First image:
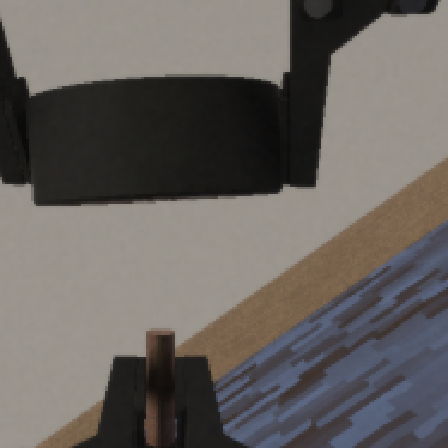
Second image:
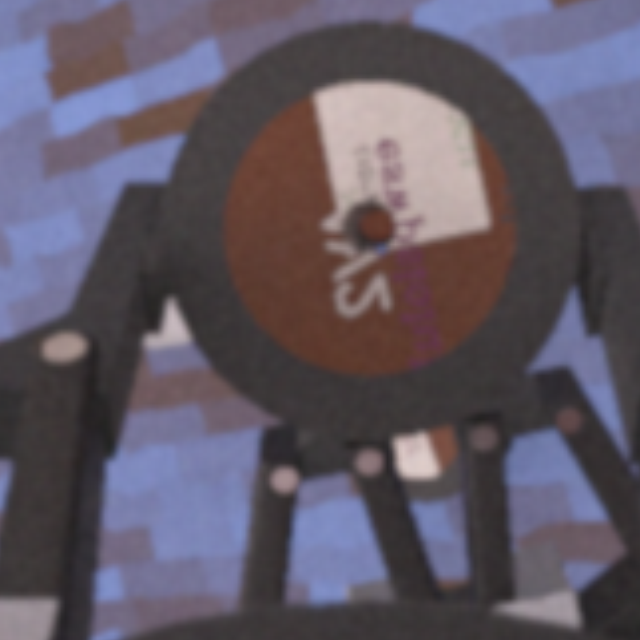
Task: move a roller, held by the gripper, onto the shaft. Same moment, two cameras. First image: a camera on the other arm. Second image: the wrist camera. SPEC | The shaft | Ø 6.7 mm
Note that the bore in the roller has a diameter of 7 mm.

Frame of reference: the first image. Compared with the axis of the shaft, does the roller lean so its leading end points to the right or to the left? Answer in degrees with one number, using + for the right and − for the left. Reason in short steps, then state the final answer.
Leading end at (158, 200)
20 mm back along its center line: (152, 104)
If it were straight, that would be at (157, 103)
The difference has a component of 5.1 px to the left
At about 4.75 px/mm, that's 5.1 / 4.75 = 1.1 mm
Its back end leans asin(1.1 / 20) = 3° that way, so its leading end points to the right
Answer: 3

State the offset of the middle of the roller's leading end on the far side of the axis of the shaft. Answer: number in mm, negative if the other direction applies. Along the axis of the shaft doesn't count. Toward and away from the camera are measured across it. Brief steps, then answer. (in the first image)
Leading end at (158, 200), shaft at (160, 332)
Gap along the axis ≈ 29.6 mm
Pushed straight on, it lands at (158, 334)
Its miss has a component of 2.2 px nearer to the camera
Scale that way ≈ 0.98 px/mm
Offset = 2.2 / 0.98 = 2.2 mm
Answer: -2.2

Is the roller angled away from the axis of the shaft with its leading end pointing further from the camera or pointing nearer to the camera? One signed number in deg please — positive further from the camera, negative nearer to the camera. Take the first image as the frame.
-4

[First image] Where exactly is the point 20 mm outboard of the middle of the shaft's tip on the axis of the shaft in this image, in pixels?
(160, 243)

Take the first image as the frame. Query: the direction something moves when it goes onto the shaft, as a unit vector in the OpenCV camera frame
[0.00, 0.97, 0.22]

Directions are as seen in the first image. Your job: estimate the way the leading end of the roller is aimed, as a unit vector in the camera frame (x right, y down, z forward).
[0.05, 0.99, 0.16]

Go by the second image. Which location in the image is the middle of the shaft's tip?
(379, 219)

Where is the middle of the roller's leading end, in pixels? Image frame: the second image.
(379, 235)

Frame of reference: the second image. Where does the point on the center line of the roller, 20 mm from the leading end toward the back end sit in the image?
(369, 227)

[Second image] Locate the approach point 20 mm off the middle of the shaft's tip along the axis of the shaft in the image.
(379, 219)

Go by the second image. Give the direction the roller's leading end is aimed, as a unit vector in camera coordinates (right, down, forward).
[0.07, 0.10, 0.99]

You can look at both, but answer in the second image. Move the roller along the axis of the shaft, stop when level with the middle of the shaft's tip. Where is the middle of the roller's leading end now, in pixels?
(378, 233)
